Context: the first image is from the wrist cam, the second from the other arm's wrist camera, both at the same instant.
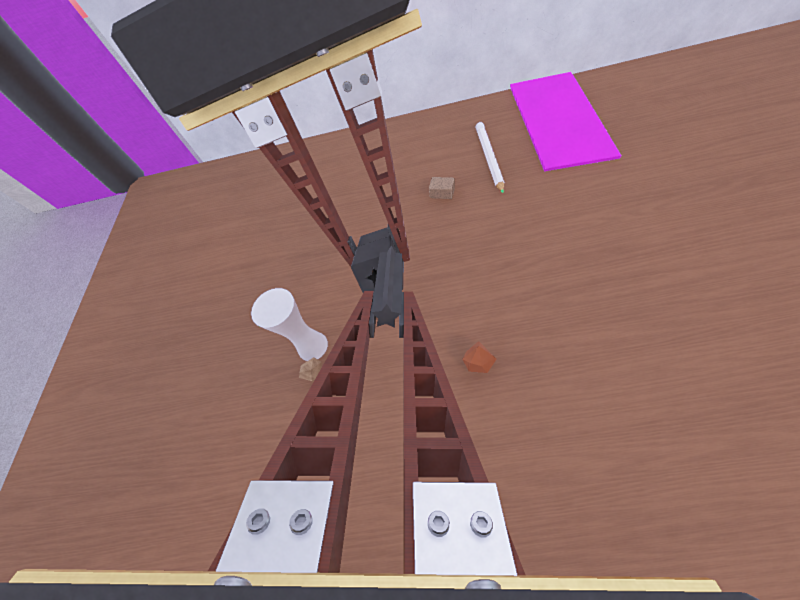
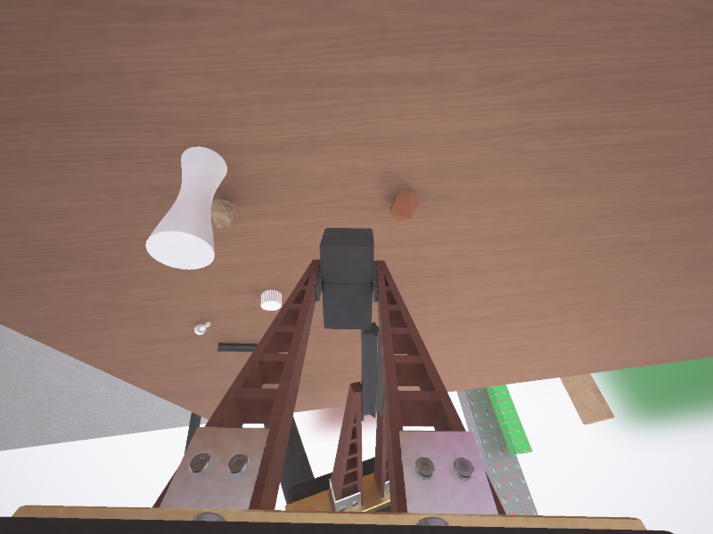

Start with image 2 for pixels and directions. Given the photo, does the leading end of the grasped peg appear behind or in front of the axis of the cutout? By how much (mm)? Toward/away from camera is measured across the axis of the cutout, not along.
10.2 mm in front

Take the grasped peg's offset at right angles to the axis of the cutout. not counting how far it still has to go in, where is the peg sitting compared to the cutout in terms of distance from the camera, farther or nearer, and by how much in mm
nearer, 10.2 mm

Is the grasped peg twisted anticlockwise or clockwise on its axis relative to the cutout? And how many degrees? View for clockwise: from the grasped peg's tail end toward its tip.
23° clockwise

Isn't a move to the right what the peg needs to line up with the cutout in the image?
No

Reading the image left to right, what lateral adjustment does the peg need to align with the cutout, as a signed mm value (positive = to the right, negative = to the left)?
-11.6 mm

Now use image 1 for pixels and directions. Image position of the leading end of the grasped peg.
(390, 256)

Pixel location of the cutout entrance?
(377, 278)

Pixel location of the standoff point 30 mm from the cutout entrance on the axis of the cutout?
(372, 308)

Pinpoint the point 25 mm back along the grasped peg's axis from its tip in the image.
(389, 279)

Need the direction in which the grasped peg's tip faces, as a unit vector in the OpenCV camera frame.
[0.01, -0.53, 0.85]

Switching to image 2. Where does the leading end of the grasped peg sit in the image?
(372, 328)

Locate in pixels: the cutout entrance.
(348, 314)

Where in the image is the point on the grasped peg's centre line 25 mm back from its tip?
(371, 368)

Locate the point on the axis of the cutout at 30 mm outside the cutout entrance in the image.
(348, 359)

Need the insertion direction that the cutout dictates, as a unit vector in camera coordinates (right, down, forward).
[0.00, -0.89, -0.45]

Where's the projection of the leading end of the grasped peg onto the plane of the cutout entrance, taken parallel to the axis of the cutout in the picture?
(372, 327)

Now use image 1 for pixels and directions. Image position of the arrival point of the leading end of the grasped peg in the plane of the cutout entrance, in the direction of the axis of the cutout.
(390, 255)

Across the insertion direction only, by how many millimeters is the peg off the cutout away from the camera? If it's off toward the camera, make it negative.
-14.4 mm

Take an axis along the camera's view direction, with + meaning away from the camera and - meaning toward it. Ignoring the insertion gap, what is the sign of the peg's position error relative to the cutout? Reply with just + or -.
-
